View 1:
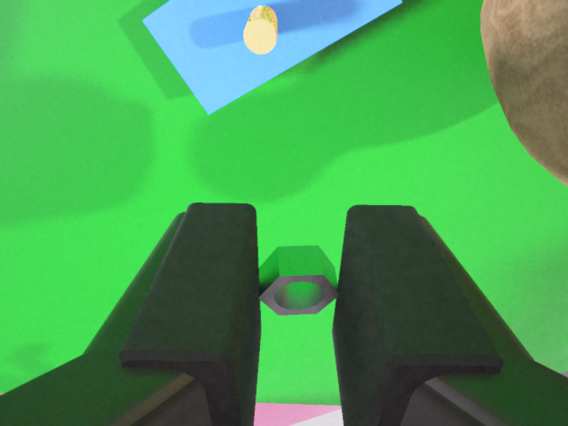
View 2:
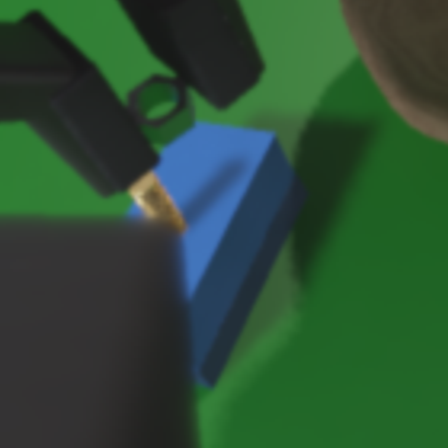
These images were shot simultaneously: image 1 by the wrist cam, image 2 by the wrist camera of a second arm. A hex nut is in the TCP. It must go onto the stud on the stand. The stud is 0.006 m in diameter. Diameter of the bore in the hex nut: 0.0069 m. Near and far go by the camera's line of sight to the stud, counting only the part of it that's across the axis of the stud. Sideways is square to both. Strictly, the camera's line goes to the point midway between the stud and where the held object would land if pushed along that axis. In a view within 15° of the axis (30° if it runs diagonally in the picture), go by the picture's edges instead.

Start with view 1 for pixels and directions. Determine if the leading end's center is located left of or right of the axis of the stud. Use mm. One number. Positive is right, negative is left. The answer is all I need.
5.7
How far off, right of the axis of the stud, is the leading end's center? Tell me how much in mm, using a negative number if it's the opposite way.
5.7
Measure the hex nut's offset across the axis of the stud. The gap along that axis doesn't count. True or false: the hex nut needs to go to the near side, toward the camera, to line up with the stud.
True
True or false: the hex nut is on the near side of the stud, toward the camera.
False
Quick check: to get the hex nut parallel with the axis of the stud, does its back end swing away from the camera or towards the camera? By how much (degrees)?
7° towards
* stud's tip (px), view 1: [260, 36]
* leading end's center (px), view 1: [296, 265]
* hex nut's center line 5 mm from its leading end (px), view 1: [299, 295]
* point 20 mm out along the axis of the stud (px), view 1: [254, 67]
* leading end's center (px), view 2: [165, 120]
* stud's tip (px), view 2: [141, 181]
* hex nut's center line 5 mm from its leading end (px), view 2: [156, 100]
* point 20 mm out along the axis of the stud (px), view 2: [96, 113]
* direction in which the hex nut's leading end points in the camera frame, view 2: [0.16, 0.51, 0.85]
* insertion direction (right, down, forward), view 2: [0.27, 0.55, 0.79]
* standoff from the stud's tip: 31.2 mm
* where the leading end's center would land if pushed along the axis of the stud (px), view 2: [233, 233]
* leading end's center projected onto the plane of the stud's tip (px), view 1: [289, 161]
